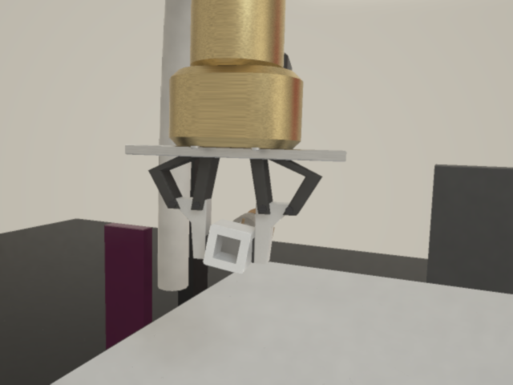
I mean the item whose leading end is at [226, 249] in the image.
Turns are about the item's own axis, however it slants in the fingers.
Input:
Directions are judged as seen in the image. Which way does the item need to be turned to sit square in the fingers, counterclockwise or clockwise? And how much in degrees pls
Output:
10° counterclockwise
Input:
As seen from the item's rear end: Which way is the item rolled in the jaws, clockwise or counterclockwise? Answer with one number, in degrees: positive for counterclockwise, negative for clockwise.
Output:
10
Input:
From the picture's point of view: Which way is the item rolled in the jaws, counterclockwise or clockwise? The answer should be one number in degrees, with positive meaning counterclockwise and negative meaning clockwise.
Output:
-10
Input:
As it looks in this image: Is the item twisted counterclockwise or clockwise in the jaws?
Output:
clockwise
